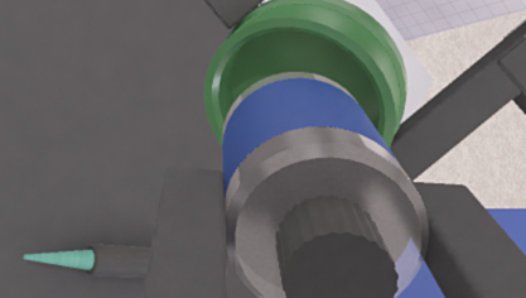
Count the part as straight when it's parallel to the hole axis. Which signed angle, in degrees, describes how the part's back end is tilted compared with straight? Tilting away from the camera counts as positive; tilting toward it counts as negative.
-13°
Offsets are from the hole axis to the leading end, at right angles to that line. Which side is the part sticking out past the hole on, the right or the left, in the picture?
right
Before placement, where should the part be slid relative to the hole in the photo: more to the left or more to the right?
It should be slid more to the left.
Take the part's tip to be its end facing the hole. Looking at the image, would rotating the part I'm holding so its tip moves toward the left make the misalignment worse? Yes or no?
Yes
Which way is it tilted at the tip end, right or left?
left
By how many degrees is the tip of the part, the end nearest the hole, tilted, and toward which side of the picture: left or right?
17° to the left
